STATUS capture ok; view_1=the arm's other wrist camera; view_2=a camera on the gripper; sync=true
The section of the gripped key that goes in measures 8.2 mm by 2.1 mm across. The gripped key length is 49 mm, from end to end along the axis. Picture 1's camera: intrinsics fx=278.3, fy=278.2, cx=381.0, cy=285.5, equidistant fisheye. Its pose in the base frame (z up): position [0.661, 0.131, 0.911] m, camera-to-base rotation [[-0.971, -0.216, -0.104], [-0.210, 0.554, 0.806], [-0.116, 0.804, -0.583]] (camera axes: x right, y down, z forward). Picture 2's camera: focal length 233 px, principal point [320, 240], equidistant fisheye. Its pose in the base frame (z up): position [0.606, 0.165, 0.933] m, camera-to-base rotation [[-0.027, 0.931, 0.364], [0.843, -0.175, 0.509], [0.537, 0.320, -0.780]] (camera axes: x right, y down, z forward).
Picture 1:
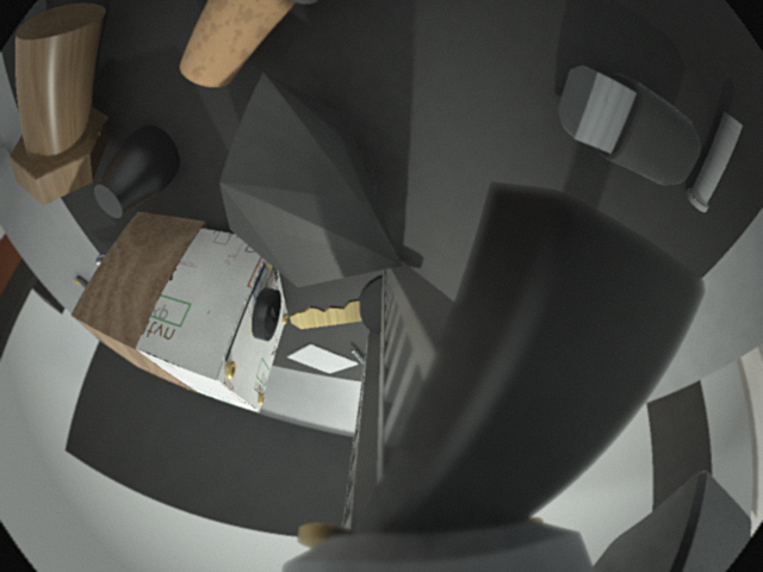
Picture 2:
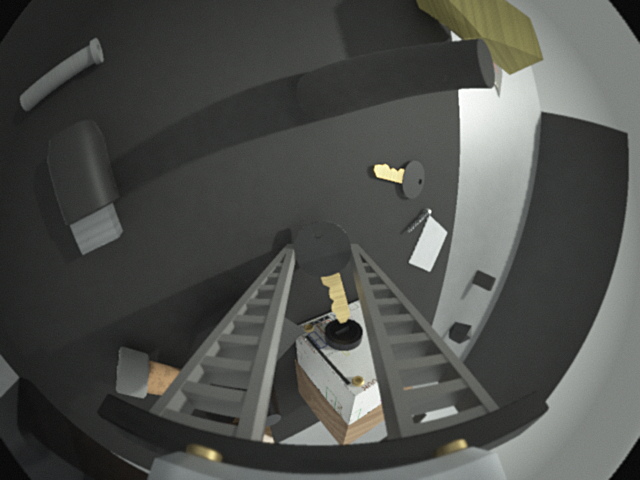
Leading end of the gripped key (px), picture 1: [291, 318]
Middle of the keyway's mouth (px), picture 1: [273, 315]
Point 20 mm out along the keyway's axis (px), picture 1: [326, 327]
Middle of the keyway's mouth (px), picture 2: [343, 330]
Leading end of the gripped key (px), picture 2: [343, 321]
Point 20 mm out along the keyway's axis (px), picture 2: [346, 298]
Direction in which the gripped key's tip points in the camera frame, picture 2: [0.27, 0.94, 0.19]
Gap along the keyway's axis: 7.0 mm
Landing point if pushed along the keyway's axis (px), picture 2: [342, 331]
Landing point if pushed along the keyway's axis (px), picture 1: [272, 314]

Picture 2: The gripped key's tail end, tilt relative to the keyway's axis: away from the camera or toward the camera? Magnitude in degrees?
Away, 9°

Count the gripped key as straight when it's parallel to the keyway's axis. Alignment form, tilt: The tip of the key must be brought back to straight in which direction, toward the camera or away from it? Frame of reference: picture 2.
The tip must be brought back 9° away from the camera.

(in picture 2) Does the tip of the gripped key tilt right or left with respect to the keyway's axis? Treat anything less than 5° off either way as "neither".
Right

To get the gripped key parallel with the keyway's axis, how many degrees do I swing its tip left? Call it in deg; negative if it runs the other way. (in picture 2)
+17

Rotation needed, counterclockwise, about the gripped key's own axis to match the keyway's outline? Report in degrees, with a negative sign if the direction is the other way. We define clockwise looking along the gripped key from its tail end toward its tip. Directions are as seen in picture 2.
+32

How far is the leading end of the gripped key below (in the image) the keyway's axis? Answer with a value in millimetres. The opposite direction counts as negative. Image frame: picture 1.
-0.4

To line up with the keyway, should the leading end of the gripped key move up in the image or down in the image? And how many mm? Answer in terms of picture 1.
Down, 0.4 mm
